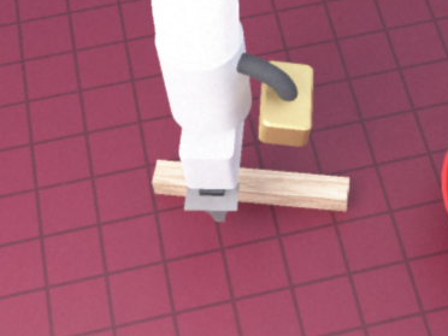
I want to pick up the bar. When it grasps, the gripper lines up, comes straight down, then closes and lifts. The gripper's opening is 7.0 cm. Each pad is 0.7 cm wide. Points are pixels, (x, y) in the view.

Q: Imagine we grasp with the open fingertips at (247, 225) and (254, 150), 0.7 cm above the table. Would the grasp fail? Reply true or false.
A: false
